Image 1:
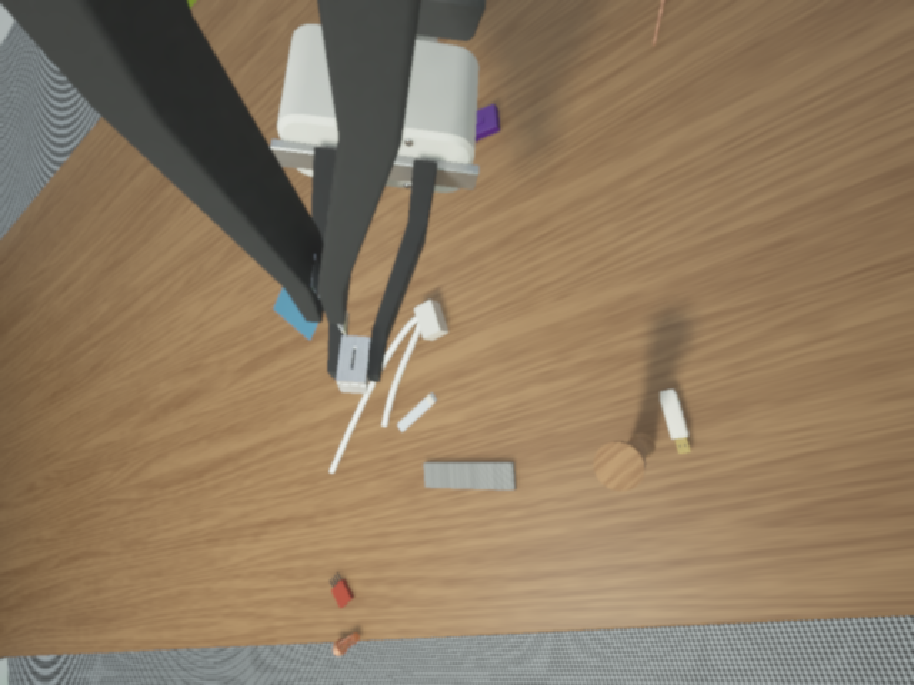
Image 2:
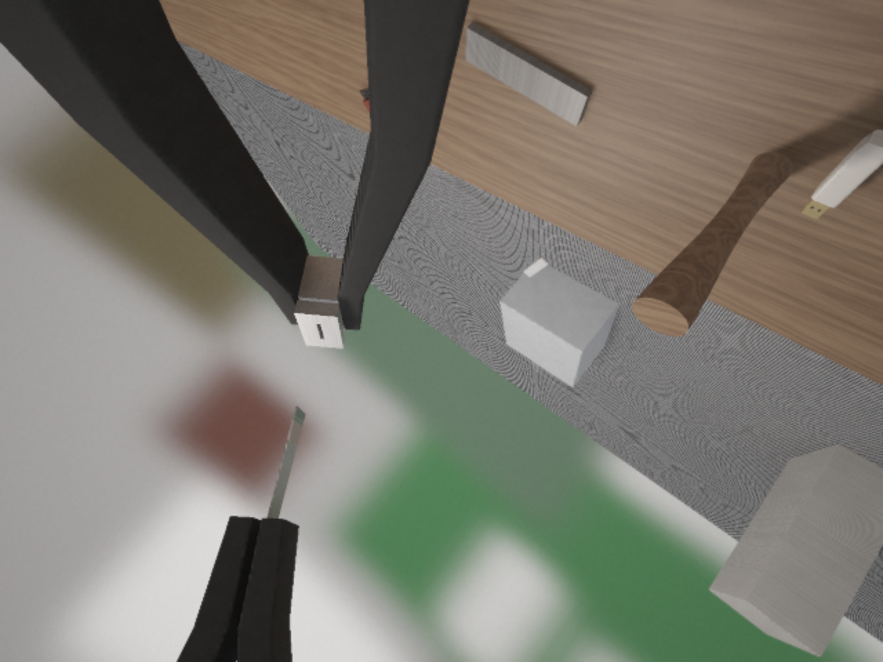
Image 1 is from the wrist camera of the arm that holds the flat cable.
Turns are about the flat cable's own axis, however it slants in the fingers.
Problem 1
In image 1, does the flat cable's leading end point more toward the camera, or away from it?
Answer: Away
